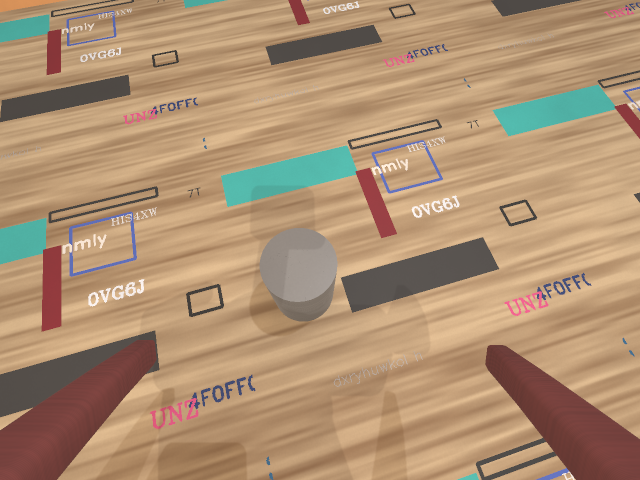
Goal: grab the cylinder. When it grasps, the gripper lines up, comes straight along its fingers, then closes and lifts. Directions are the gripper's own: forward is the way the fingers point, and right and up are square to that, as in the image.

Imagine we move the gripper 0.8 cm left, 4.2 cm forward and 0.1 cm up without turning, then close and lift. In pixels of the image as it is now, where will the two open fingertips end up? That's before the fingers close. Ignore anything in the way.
(183, 294) and (417, 297)

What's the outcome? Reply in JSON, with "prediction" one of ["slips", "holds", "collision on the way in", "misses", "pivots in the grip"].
{"prediction": "slips"}

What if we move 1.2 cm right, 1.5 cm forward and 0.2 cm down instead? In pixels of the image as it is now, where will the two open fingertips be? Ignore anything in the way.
(213, 332) and (499, 336)

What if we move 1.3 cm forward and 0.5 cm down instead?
(176, 343) and (465, 347)

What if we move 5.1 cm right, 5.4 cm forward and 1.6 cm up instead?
(327, 253) and (548, 256)

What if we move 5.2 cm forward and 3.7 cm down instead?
(217, 362) and (423, 365)

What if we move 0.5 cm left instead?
(140, 350) and (470, 355)

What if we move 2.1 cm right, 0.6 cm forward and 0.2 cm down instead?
(233, 347) and (545, 352)

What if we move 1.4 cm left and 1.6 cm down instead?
(113, 398) and (431, 403)
